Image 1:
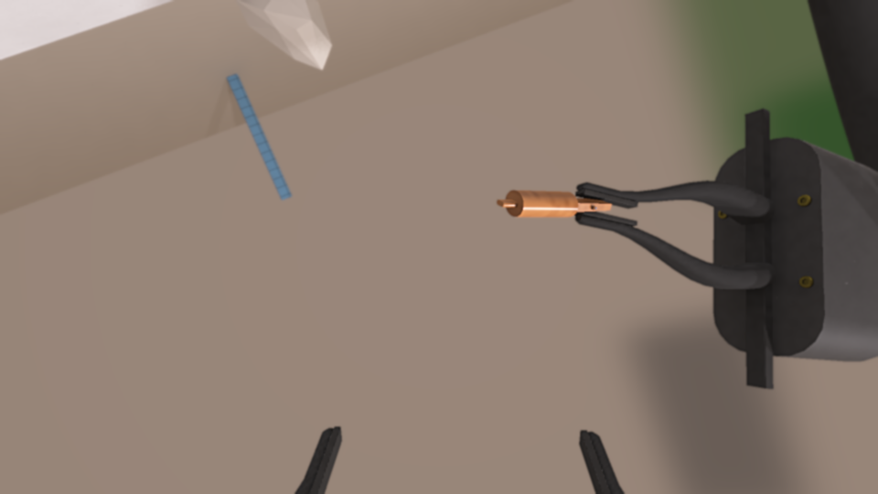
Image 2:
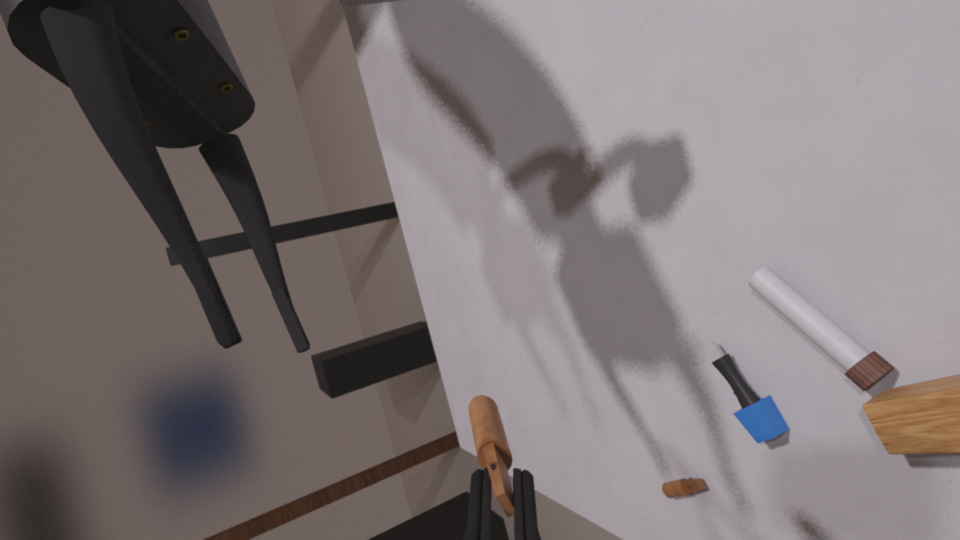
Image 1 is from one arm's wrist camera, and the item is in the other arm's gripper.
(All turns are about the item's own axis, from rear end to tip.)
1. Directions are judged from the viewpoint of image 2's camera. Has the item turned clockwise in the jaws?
No

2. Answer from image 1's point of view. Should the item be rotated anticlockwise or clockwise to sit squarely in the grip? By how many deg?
Anticlockwise, 24.9°

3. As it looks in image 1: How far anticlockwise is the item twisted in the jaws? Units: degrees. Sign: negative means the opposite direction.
-24.9
